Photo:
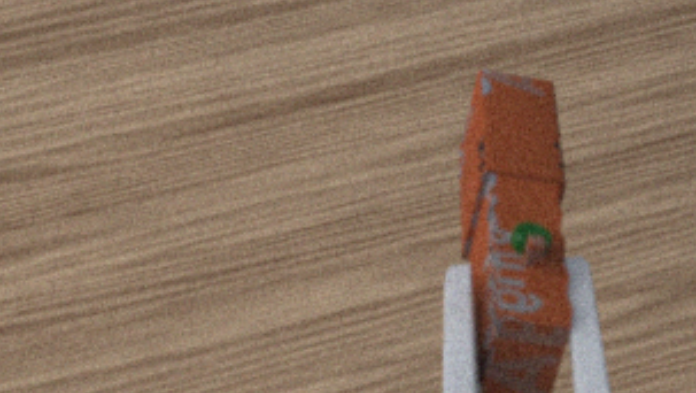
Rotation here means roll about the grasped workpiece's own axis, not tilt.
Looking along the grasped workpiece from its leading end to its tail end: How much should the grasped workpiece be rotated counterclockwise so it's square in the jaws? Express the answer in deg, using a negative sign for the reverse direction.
-16
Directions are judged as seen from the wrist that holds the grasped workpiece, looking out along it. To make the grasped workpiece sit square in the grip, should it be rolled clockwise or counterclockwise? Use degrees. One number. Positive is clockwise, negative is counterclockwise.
-16
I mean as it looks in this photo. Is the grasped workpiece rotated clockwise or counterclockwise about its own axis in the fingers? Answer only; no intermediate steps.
Clockwise
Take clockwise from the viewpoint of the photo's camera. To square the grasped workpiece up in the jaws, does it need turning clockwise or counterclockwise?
Counterclockwise
